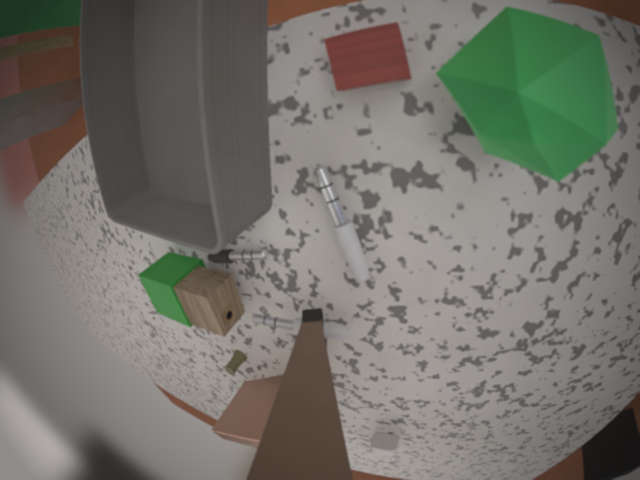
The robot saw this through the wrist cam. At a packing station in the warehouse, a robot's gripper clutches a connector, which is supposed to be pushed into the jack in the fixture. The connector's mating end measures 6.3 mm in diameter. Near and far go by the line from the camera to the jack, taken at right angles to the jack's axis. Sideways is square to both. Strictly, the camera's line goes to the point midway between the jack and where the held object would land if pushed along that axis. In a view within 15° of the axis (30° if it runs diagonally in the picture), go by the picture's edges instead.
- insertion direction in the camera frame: [-0.93, -0.09, 0.36]
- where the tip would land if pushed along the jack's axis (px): (226, 310)
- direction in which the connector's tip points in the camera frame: [-0.94, -0.03, 0.33]
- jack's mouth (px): (229, 315)

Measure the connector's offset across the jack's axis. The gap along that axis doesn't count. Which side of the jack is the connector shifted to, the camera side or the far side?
The camera side, 4.4 mm.

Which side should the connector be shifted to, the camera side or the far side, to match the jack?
The far side, 4.4 mm.
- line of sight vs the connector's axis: 59°
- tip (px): (253, 318)

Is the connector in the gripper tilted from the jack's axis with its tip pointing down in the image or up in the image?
down

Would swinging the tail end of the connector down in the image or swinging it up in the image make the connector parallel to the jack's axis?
down
